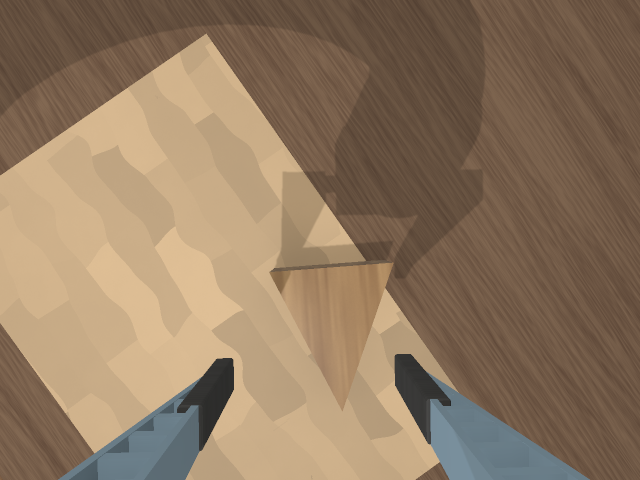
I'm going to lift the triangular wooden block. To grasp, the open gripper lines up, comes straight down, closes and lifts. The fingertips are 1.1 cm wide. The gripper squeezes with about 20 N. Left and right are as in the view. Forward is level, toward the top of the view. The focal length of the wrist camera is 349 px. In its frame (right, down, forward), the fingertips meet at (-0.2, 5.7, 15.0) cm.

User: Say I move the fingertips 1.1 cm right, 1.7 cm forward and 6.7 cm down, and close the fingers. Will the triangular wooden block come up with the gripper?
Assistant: Yes

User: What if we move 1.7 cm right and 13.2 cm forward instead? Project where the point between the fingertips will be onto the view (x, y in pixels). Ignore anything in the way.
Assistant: (354, 65)

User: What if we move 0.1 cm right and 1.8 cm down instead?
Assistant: (317, 358)

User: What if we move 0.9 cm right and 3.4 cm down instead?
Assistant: (331, 347)

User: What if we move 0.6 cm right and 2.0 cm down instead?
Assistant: (326, 356)

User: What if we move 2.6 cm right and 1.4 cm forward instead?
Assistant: (375, 339)

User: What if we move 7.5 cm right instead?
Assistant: (486, 370)

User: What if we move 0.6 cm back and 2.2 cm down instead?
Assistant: (314, 367)
